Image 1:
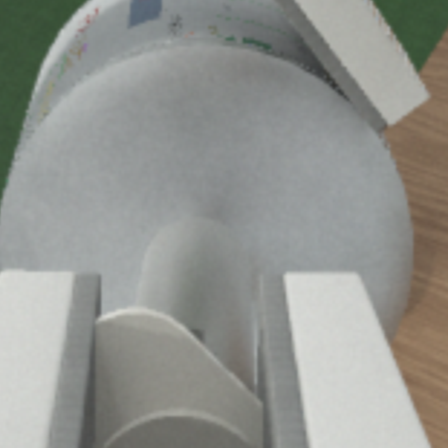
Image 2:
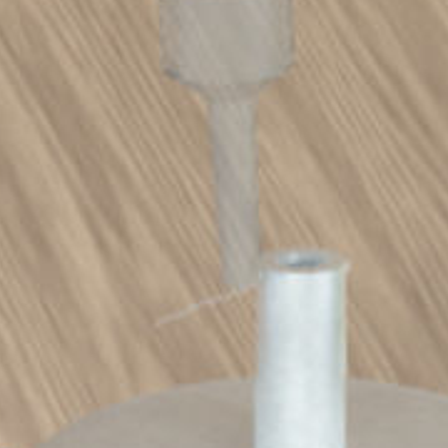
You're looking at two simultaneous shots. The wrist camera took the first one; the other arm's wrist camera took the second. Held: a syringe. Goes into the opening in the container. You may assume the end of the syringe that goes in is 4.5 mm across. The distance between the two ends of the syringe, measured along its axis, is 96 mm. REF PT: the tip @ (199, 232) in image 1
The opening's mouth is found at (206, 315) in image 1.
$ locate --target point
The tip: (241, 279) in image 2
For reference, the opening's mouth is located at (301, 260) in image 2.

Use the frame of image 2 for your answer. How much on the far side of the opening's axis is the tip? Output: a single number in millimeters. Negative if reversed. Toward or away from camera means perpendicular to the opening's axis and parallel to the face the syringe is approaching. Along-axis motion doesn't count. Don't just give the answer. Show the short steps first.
Image 2: tip at (241, 279), opening at (301, 260)
Image 1: tip at (199, 232), opening at (206, 315)
Let g be the gap along the axis, d the offset away from image 2's camera, and s the offset to the right in image 2
s ≈ -5.7 mm
In image 2 it looks -1.8 mm out along the axis: 0.96 g + 0.29 d + 0.01 s = -1.8
In image 1 it looks -9.6 mm out along the axis: 0.36 g + 0.76 d + 0.54 s = -9.6
Solving: g = 0.9 mm, d = -9.0 mm
So: -9.0
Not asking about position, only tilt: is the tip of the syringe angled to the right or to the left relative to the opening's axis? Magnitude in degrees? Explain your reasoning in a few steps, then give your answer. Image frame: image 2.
Tip at (241, 279)
20 mm back along its center line: (229, 70)
If it were straight, that would be at (242, 64)
The difference has a component of 13.0 px to the left
At about 11.05 px/mm, that's 13.0 / 11.05 = 1.2 mm
Its tail end leans asin(1.2 / 20) = 3° that way, so its tip points to the right
So: right, 3°
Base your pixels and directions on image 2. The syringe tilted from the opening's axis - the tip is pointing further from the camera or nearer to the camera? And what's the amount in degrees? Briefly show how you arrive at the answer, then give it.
If it were straight, the syringe would be seen about 73° from end-on
It's seen about 66° from end-on
Its tail end leans 73 - 66 = 7° nearer to the camera, so its tip points further from the camera
So: further, 7°
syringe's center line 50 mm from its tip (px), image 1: (191, 344)
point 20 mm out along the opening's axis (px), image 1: (208, 384)
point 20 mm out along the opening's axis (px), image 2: (303, 56)
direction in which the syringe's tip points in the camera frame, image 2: [0.05, 0.98, 0.17]
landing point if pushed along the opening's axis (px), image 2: (241, 288)
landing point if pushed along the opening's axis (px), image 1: (199, 230)
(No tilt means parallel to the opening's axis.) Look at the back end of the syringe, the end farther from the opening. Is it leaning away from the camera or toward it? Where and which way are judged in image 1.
Toward it
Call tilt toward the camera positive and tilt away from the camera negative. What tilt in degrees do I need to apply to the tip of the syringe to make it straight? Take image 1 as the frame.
+7°
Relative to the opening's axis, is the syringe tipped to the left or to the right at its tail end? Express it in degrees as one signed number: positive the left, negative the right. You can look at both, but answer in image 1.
1
